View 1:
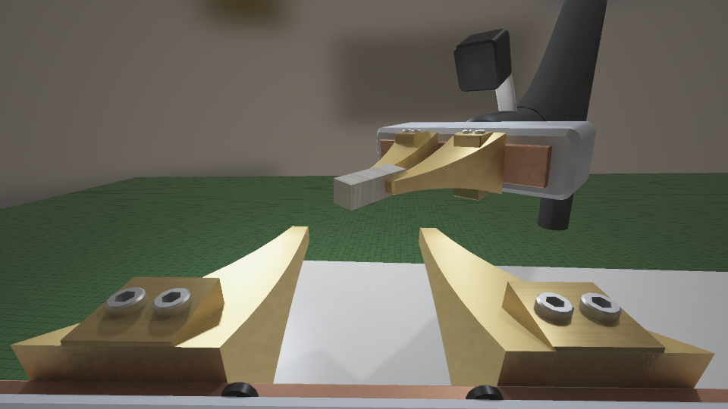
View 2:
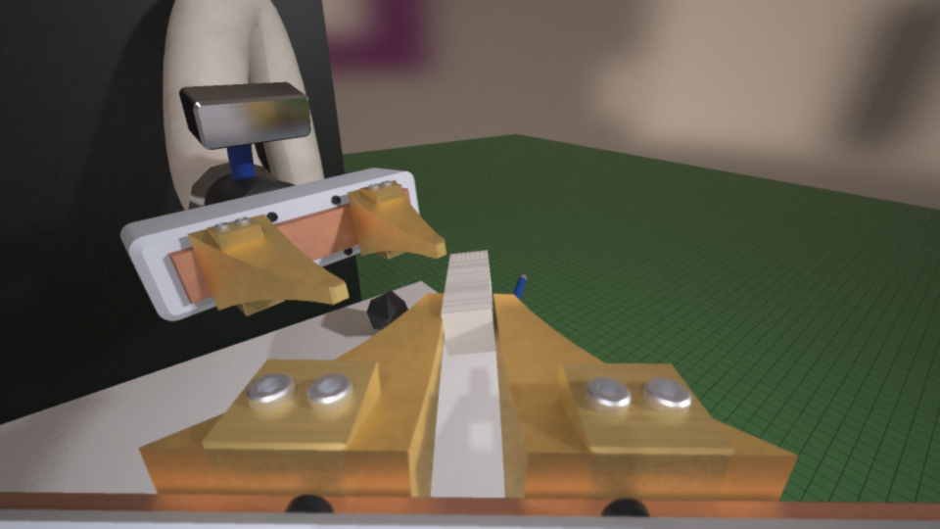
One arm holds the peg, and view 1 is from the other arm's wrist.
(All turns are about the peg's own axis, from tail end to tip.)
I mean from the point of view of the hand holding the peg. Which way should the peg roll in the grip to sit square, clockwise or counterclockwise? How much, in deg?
Clockwise, 7.4 deg
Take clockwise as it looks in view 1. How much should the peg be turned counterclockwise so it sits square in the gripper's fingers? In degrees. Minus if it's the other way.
7.4
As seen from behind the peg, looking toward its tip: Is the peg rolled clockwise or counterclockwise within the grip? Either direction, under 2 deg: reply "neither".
Counterclockwise
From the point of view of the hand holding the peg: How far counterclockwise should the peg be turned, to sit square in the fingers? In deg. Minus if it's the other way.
-7.4
